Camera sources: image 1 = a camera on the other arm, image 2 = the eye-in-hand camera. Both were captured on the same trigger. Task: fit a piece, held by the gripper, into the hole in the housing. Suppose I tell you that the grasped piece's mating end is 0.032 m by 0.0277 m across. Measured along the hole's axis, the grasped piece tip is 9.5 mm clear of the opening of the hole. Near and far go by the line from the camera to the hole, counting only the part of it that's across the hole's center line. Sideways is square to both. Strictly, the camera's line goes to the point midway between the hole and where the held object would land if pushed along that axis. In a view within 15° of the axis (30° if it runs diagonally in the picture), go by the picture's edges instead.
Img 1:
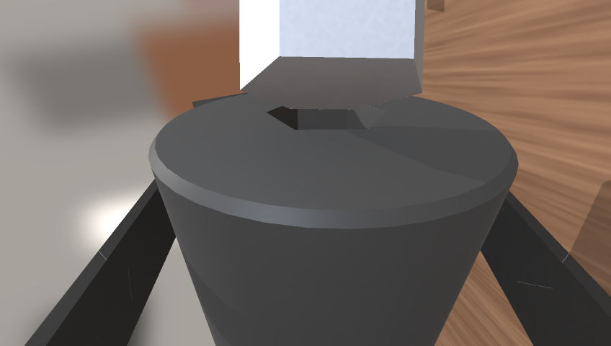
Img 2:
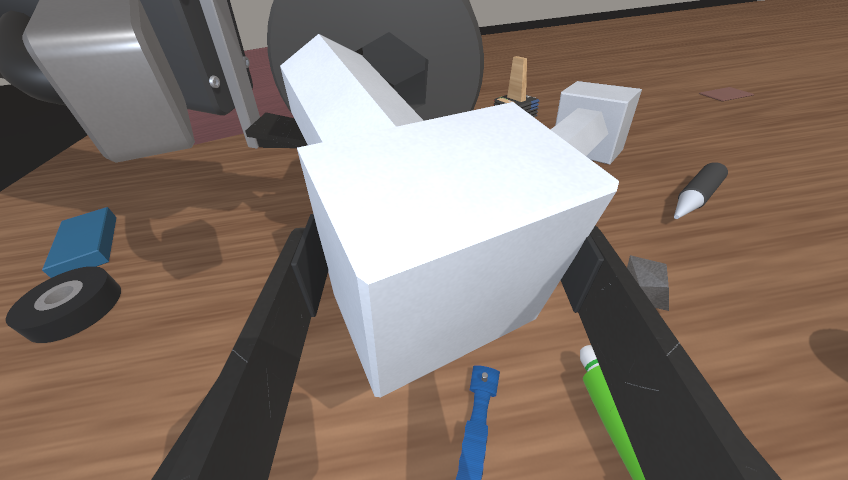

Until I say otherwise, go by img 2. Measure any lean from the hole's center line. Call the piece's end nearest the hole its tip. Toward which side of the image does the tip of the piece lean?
Left

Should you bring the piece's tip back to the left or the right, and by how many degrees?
The right, 26°

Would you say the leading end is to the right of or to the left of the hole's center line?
left

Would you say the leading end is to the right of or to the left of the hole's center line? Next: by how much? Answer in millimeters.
20.7 mm left
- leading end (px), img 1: (331, 91)
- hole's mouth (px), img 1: (326, 111)
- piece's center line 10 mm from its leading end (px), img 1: (332, 33)
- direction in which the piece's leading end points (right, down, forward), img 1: [-0.01, 1.00, 0.04]
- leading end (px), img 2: (326, 84)
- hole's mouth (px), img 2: (389, 80)
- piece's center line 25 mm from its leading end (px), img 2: (350, 118)
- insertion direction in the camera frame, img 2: [-0.01, -0.73, 0.68]
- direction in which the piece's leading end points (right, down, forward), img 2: [-0.46, -0.68, 0.57]
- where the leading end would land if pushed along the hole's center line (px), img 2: (331, 73)
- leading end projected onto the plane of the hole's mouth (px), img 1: (329, 142)
